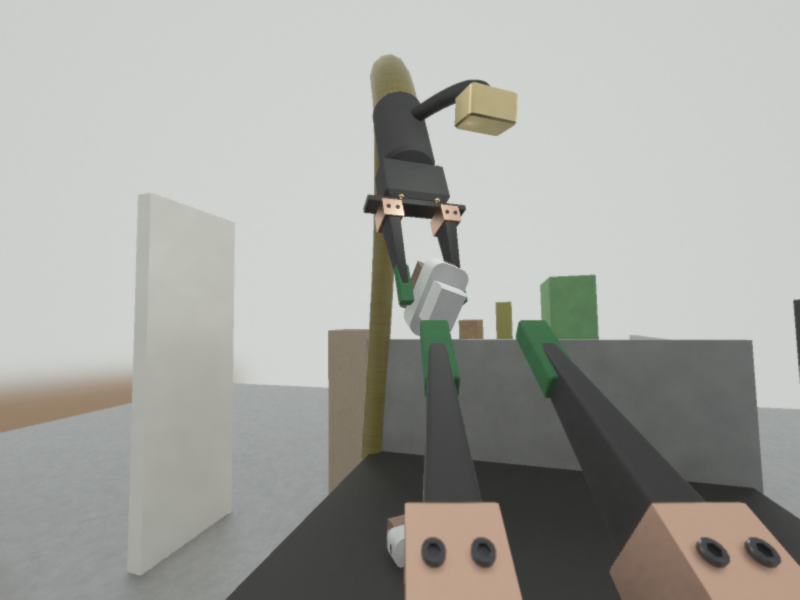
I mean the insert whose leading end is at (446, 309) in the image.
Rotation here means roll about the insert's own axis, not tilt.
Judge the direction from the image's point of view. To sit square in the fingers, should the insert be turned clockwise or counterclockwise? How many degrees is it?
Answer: 16.4° counterclockwise
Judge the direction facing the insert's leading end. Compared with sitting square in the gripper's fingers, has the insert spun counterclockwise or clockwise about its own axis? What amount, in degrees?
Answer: 16.4° clockwise
